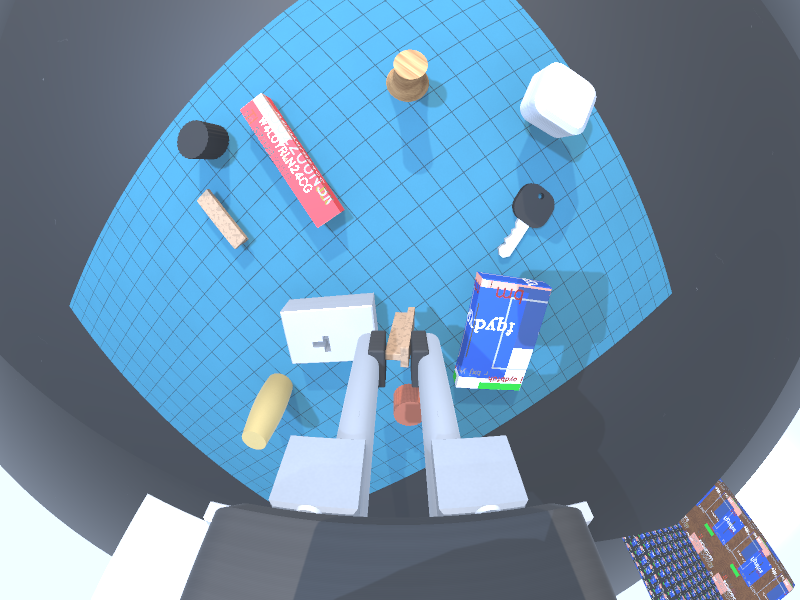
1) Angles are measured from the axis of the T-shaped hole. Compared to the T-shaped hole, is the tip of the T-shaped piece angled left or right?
Right.
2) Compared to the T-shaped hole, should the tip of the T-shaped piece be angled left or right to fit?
Left.
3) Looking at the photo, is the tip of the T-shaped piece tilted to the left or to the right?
To the right.
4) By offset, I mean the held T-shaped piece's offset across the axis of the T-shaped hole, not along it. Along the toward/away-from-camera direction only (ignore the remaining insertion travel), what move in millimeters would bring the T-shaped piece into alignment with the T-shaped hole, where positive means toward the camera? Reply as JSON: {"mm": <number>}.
{"mm": -32}
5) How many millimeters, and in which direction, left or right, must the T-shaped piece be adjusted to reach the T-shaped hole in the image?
42 mm, left
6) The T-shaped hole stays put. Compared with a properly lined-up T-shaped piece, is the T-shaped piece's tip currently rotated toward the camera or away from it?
The tip is rotated 4° toward the camera.
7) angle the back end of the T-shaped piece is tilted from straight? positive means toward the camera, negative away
-4°
